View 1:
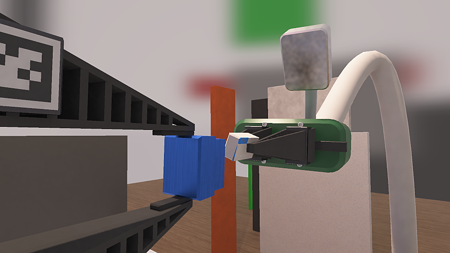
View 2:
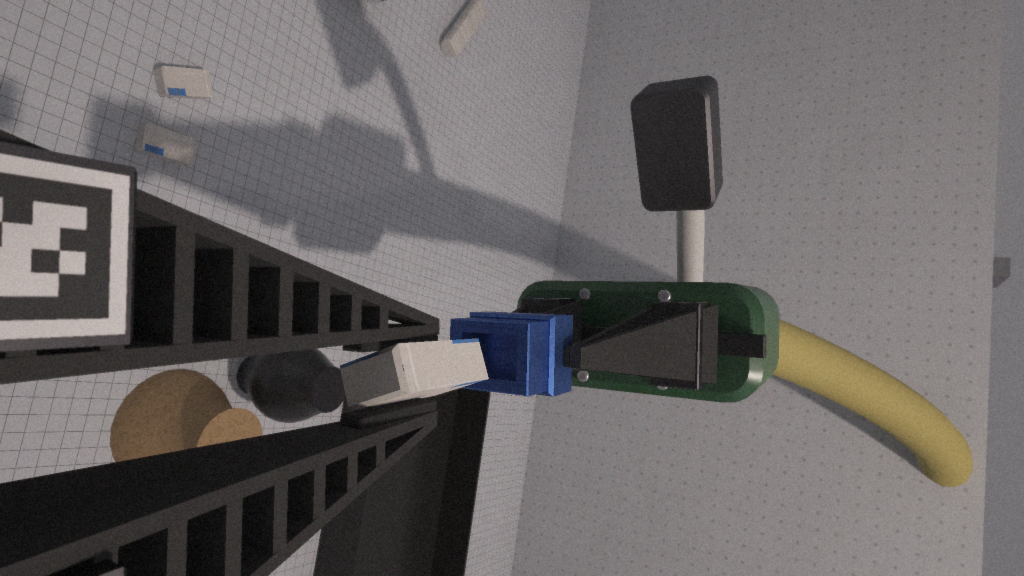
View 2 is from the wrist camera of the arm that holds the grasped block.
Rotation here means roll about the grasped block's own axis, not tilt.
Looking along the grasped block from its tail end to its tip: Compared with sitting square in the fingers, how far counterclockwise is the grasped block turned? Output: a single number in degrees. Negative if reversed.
20
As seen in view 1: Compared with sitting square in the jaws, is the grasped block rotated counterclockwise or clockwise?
clockwise
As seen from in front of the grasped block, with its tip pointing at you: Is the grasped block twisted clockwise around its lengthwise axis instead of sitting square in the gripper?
yes
